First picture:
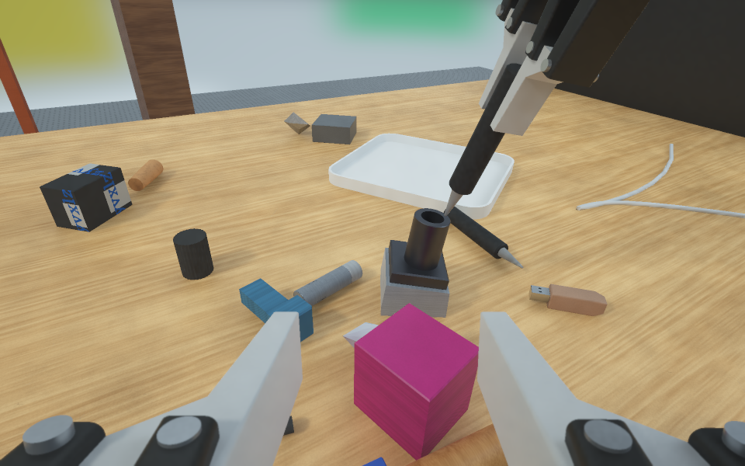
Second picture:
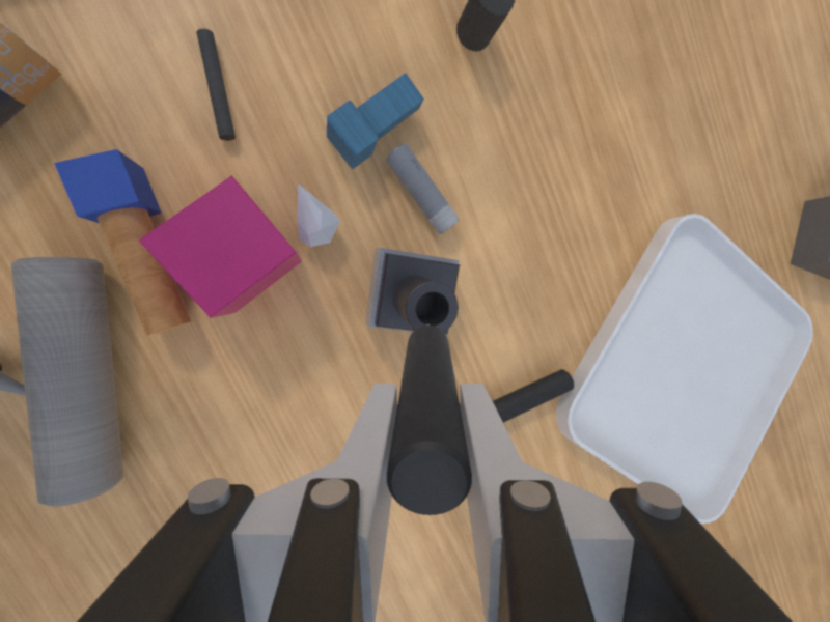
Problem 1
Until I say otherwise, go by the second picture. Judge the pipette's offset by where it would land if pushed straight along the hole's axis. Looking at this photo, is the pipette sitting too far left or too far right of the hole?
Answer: It's sitting too far left.
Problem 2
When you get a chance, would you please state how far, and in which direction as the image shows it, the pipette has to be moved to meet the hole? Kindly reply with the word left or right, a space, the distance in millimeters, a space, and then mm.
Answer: right 2.8 mm
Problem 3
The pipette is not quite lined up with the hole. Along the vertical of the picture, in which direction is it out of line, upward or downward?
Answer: Downward
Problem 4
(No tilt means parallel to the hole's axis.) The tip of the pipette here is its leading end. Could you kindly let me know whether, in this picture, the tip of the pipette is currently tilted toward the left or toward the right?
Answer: The tip is tilted toward the right.
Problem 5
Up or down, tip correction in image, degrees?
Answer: Down 4°
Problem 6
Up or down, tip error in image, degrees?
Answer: Up 4°
